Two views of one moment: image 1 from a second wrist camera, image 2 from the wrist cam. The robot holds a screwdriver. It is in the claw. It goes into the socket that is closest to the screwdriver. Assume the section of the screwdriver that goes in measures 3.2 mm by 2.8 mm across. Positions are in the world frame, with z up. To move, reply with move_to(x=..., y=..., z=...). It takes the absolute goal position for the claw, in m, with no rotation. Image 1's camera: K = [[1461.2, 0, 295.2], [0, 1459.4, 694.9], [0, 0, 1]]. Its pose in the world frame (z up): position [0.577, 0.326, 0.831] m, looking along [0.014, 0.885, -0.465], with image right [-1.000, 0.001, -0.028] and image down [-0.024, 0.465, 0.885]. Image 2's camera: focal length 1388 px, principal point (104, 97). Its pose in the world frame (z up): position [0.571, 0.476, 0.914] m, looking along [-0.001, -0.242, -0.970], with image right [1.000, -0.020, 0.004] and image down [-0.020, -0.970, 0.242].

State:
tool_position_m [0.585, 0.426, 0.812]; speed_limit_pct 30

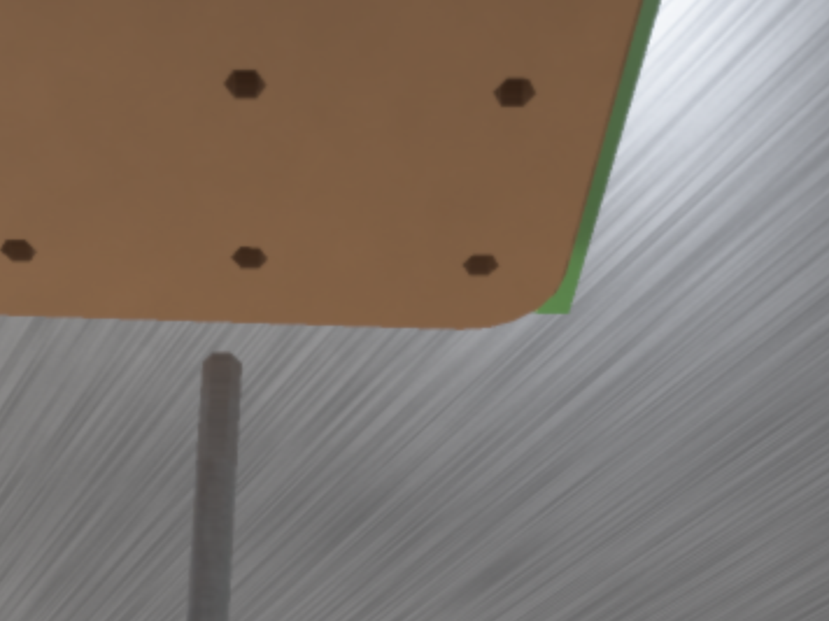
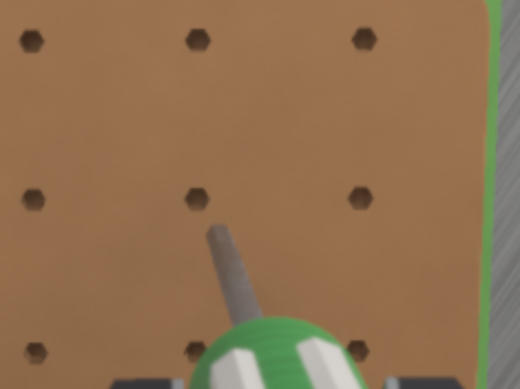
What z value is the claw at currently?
0.812

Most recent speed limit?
30%

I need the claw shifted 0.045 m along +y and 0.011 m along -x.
move_to(x=0.574, y=0.471, z=0.812)
